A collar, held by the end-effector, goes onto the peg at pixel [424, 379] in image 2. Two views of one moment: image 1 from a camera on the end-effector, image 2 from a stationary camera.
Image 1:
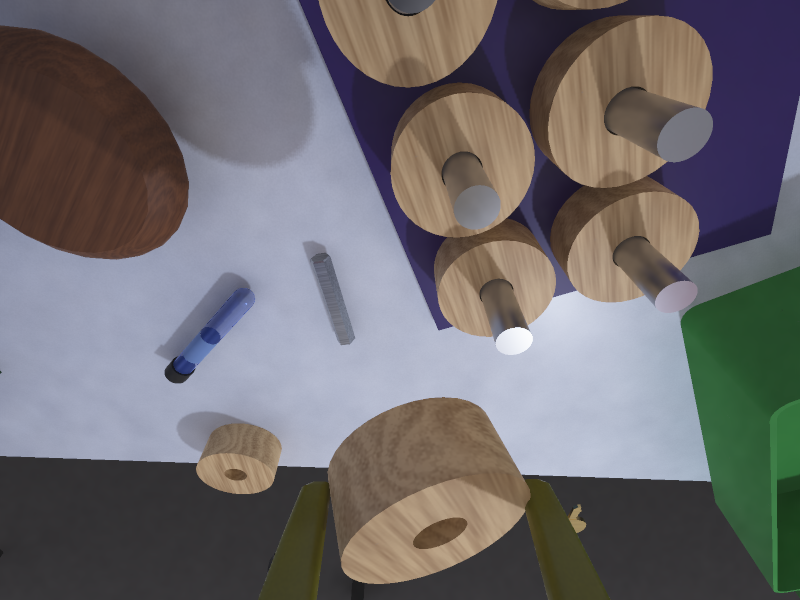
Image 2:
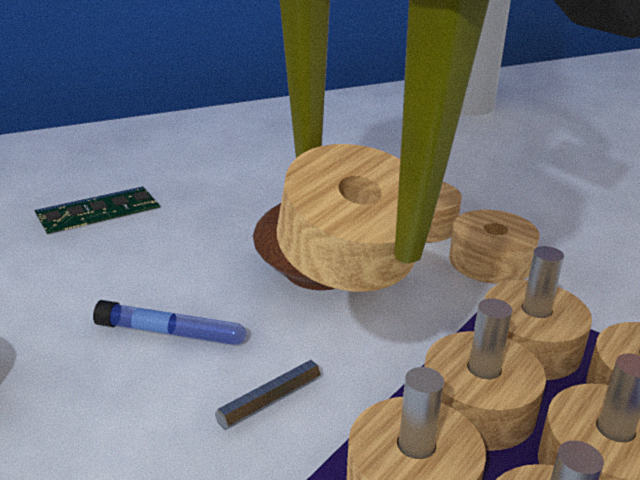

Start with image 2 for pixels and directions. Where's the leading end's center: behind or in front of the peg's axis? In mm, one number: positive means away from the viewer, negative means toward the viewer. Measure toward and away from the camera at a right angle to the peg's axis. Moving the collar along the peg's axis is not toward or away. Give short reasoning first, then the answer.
Image 2: leading end at (347, 238), peg at (424, 379)
Image 1: leading end at (412, 455), peg at (514, 341)
Let g be the gap along the axis, d the offset away from image 2's camera, and s the offset to the right in image 2
s ≈ -29.1 mm
In image 2 it looks 41.7 mm out along the axis: 0.76 g + 0.65 d + 0.05 s = 41.7
In image 1 it looks 21.4 mm out along the axis: 0.71 g - 0.63 d - 0.33 s = 21.4
Solving: g = 37.1 mm, d = 23.1 mm
Final answer: 23.1

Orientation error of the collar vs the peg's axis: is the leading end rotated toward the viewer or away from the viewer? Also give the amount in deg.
13° away

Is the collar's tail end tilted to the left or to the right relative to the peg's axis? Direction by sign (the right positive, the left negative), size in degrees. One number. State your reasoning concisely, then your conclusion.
Leading end at (347, 238)
20 mm back along its center line: (359, 192)
If it were straight, that would be at (349, 184)
The difference has a component of 10.7 px to the right
At about 3.17 px/mm, that's 10.7 / 3.17 = 3.4 mm
Its tail end leans asin(3.4 / 20) = 10° that way, so its leading end points to the left
Final answer: 10
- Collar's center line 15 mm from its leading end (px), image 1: (431, 508)
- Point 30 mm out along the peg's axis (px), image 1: (540, 413)
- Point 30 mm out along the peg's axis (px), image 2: (434, 304)
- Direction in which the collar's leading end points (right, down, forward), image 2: [-0.16, 0.71, 0.68]
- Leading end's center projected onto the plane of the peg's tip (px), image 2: (343, 328)
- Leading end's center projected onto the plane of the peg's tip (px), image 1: (409, 360)
